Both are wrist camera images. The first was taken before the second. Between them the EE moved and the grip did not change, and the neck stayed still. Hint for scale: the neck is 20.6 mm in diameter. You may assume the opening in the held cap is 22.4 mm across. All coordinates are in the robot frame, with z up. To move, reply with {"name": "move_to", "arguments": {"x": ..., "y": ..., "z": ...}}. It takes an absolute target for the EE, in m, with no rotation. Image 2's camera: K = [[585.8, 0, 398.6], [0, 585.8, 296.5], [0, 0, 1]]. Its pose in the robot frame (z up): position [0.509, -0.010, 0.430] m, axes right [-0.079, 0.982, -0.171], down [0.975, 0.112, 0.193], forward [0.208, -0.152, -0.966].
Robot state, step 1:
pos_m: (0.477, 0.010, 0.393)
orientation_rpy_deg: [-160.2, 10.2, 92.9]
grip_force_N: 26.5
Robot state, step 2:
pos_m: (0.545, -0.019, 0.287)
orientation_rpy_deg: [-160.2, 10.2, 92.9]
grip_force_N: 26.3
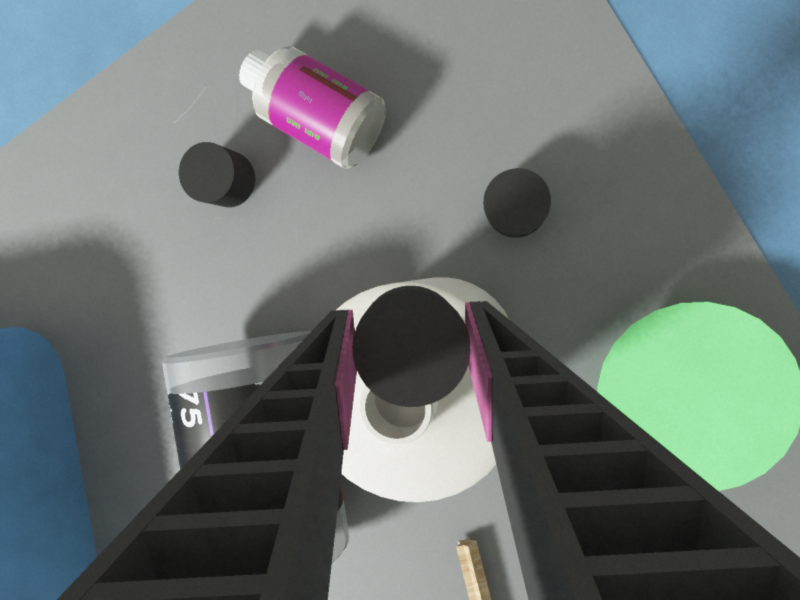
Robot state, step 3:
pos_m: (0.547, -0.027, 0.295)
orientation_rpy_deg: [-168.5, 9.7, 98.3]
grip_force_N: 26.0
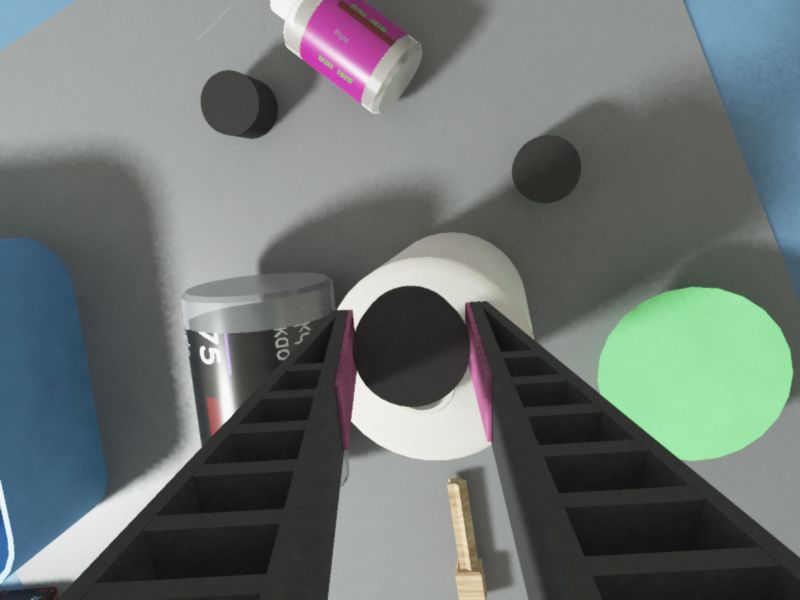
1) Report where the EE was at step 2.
(0.545, -0.019, 0.287)
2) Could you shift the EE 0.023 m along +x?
{"name": "move_to", "arguments": {"x": 0.570, "y": -0.027, "z": 0.295}}
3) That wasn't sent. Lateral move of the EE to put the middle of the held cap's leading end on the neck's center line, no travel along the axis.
{"name": "move_to", "arguments": {"x": 0.564, "y": -0.025, "z": 0.295}}
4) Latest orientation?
[-168.5, 9.7, 98.3]
